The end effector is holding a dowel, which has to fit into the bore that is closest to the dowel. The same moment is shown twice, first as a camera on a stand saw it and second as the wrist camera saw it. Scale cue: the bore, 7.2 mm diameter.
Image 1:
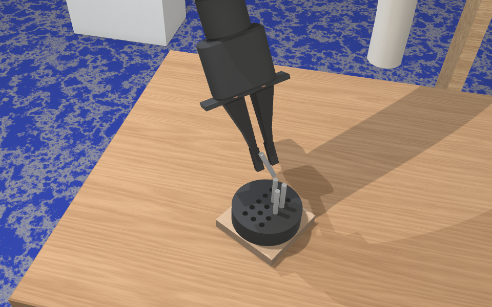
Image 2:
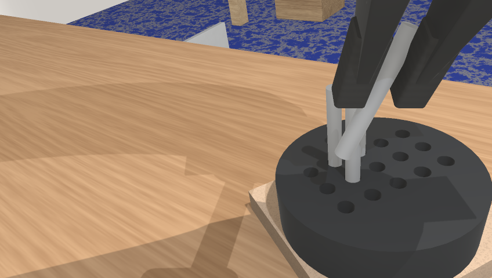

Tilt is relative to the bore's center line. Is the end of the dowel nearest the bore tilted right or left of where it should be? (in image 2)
left
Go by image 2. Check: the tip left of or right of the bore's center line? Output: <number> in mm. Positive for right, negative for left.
-1.1
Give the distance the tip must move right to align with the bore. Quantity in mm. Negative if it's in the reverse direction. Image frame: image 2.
1.1
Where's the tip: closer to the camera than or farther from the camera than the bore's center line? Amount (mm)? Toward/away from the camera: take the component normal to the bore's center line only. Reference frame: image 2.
Closer, 0.4 mm
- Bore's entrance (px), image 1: (271, 189)
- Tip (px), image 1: (273, 175)
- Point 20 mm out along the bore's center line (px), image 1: (272, 179)
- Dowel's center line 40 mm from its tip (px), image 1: (263, 157)
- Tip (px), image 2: (342, 154)
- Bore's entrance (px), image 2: (345, 206)
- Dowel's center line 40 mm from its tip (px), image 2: (397, 53)
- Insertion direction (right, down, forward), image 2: [0.15, 0.82, 0.56]
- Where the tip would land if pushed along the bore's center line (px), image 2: (343, 207)
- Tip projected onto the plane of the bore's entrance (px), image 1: (272, 189)
